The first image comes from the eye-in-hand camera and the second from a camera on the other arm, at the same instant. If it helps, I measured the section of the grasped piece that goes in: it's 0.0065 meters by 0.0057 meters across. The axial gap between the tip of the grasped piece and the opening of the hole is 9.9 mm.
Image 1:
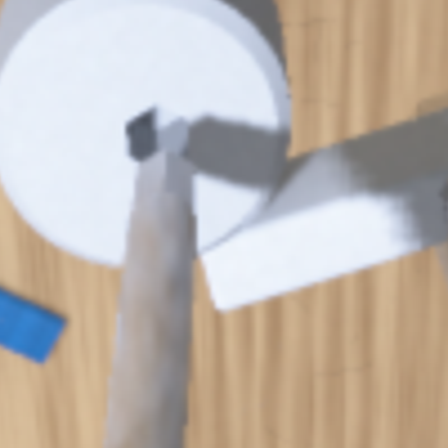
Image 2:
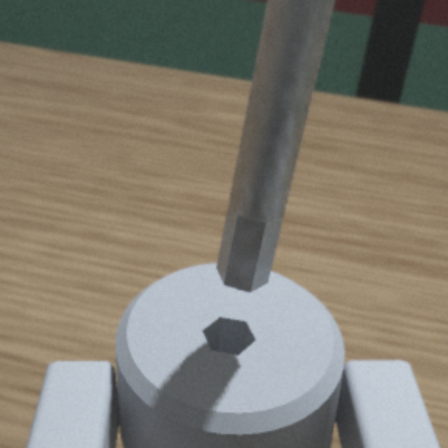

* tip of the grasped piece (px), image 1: (166, 180)
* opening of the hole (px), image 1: (157, 138)
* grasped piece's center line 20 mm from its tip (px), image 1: (158, 276)
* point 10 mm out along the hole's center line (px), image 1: (159, 193)
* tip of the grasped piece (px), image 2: (241, 277)
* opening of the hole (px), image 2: (229, 335)
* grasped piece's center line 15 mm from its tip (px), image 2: (264, 168)
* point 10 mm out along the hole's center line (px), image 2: (232, 272)
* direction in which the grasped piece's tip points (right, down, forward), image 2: [-0.15, 0.91, 0.37]
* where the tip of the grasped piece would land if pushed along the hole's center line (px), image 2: (237, 340)
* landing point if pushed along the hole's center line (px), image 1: (163, 126)

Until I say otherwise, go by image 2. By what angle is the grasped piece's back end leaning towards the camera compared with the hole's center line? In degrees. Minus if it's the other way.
-2

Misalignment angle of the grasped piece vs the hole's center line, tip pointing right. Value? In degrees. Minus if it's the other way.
-7

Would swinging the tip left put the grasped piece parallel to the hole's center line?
no

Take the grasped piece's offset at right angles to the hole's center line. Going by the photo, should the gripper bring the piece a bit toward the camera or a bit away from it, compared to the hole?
A bit away from the camera, 0.8 mm.

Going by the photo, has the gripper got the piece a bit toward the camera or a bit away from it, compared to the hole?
A bit toward the camera, 0.8 mm.

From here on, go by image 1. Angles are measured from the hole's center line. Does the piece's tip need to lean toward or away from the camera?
It needs to lean toward the camera.
